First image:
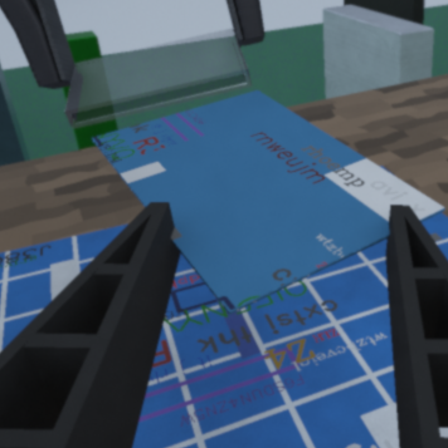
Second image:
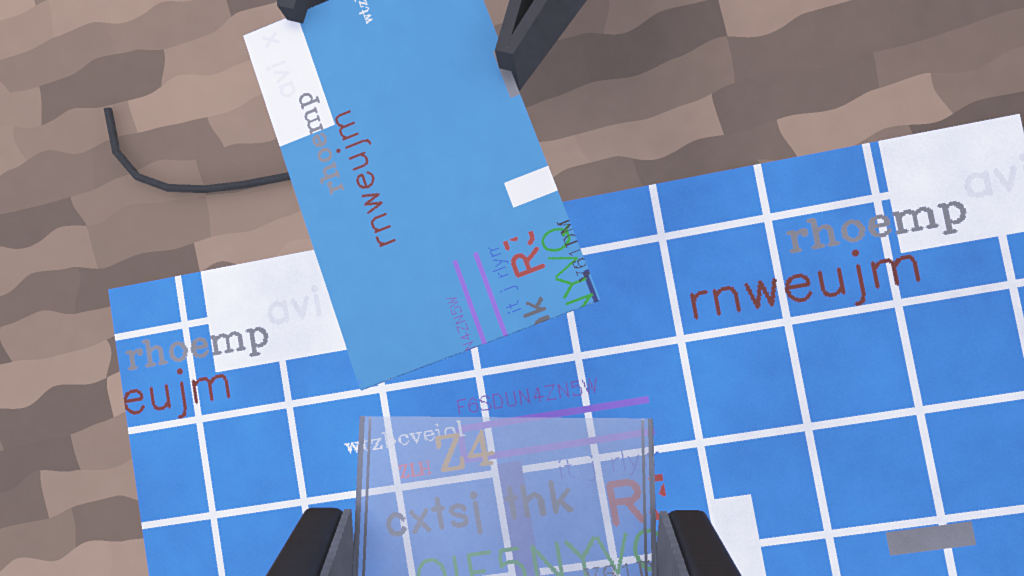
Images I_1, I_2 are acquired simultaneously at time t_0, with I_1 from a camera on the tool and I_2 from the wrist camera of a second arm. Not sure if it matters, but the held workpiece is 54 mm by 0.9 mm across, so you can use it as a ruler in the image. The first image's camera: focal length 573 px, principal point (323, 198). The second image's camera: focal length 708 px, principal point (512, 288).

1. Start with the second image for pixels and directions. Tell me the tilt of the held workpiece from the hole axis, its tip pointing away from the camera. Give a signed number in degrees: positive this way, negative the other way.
1
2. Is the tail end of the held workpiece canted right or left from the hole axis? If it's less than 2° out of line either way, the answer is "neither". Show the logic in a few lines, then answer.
Tip at (479, 346)
50 mm back along its center line: (402, 132)
If it were straight, that would be at (483, 121)
The difference has a component of 79.7 px left
At about 4.53 px/mm, that's 79.7 / 4.53 = 17.6 mm
Its tail end leans asin(17.6 / 50) = 21° that way, so its tip points right
Final answer: left
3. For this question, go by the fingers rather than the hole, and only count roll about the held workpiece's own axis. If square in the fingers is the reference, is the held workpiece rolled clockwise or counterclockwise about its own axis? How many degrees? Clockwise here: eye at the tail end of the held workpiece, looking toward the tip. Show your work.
Across its tip, its midline runs from (367, 388) to (594, 302)
Square in the fingers, that would run from (368, 388) to (594, 302)
So it's rolled about 2° counterclockwise
Final answer: 2° counterclockwise
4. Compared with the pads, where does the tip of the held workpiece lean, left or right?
right
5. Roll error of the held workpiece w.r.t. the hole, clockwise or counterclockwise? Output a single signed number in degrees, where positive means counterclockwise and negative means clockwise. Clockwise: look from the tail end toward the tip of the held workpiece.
-7
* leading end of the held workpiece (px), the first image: (180, 113)
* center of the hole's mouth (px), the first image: (161, 98)
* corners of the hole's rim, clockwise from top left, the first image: (71, 114), (244, 74), (246, 83), (75, 123)
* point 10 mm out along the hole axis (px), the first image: (162, 112)
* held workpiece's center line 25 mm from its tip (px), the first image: (216, 143)
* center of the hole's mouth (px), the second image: (506, 417)
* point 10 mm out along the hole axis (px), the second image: (506, 368)
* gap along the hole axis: 14.7 mm
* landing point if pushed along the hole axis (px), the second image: (478, 417)
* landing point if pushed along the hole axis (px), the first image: (177, 92)
